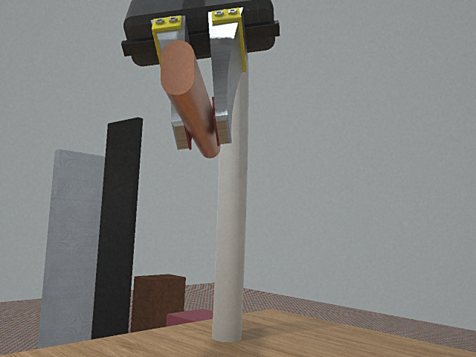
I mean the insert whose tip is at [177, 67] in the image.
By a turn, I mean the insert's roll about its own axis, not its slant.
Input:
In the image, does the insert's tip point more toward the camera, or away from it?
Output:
Toward

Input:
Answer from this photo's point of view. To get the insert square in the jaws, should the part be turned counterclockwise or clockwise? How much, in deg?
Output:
Counterclockwise, 6 degrees

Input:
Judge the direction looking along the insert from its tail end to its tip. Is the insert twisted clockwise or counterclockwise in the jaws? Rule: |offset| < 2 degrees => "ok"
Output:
Counterclockwise
